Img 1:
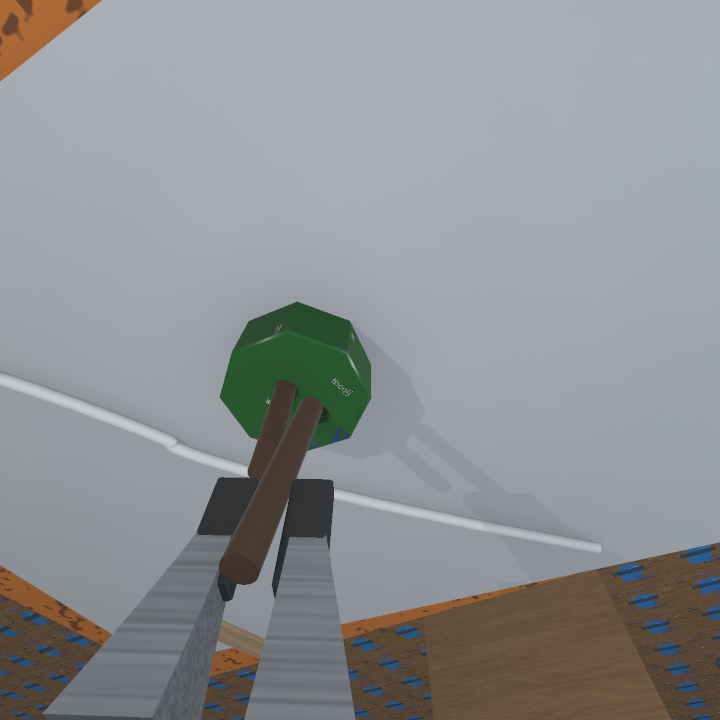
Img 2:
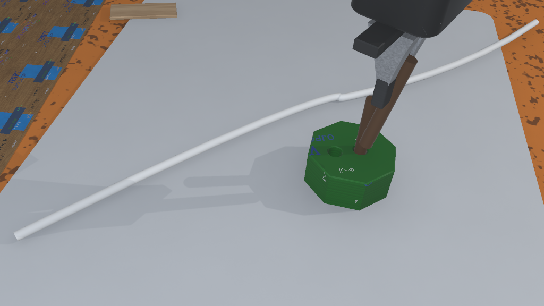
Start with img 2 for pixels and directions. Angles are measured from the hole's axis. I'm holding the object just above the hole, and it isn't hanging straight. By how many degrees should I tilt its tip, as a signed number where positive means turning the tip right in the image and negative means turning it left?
11°

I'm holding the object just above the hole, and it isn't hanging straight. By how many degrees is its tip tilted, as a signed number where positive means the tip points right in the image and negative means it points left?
-11°

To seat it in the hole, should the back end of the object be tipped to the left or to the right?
left

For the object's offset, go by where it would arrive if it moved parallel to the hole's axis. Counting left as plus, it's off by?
-17.5 mm

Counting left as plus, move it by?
17.5 mm

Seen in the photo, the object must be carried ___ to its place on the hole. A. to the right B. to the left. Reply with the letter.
B

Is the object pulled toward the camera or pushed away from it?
pulled

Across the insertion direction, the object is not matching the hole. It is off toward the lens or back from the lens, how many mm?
Toward the lens, 7.3 mm.
